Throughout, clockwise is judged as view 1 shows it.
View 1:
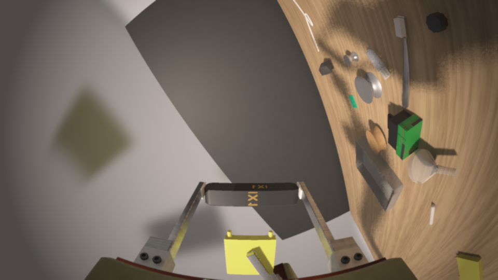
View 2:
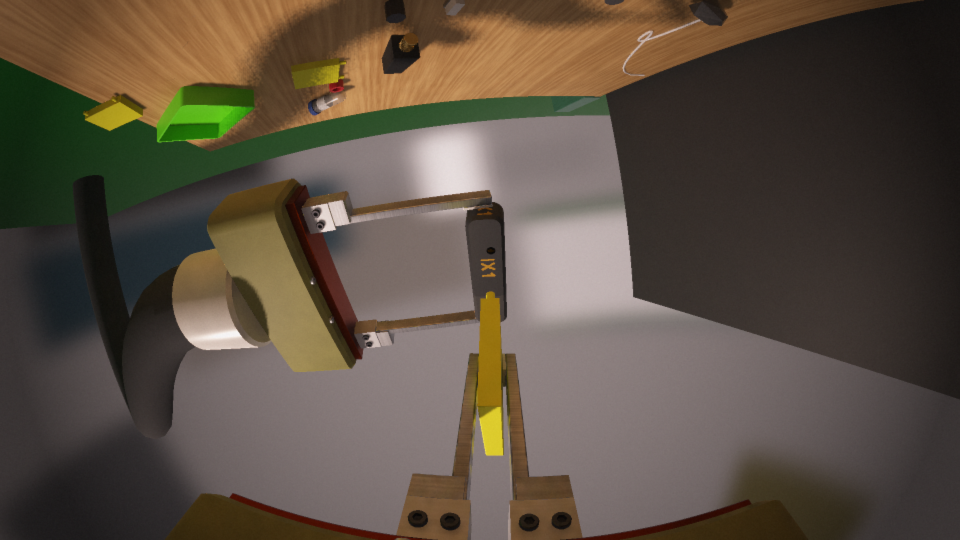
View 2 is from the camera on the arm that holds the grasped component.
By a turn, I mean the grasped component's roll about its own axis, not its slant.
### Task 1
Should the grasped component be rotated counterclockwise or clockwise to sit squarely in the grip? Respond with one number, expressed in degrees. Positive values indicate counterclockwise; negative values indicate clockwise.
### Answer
3
